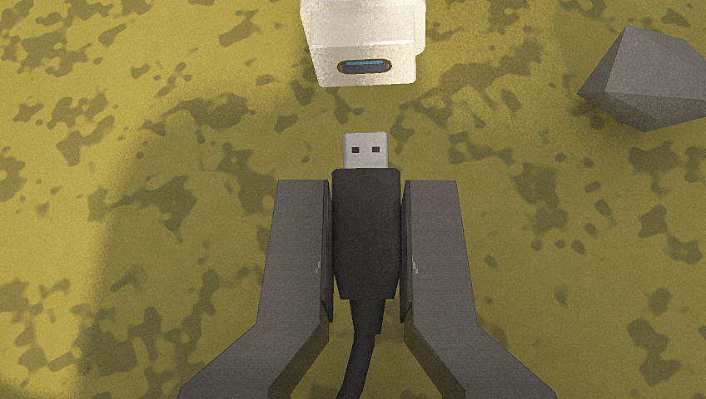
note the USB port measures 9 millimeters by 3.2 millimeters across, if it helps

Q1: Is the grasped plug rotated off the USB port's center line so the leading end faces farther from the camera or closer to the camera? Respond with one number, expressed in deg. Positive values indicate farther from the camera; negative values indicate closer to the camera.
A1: -15.4

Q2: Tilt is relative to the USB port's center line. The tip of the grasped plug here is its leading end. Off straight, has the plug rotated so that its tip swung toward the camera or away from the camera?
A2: Toward the camera

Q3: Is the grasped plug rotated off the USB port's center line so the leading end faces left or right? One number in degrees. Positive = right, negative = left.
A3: -1.1

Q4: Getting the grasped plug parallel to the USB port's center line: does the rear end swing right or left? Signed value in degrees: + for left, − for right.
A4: 1.1

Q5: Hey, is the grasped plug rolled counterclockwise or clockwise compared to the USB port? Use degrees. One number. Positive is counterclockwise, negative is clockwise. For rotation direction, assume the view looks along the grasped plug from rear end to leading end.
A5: -4.7

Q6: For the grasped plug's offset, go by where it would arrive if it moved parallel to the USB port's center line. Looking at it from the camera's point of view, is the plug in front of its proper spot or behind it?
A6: behind

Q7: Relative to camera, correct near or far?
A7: Near
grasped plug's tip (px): (365, 133)
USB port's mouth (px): (364, 66)
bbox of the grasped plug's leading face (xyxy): [342, 131, 388, 135]
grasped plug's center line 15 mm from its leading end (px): (366, 215)
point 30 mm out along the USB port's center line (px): (363, 219)
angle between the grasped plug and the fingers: 13.1°
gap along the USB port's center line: 12 mm
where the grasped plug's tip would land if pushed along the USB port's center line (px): (365, 78)
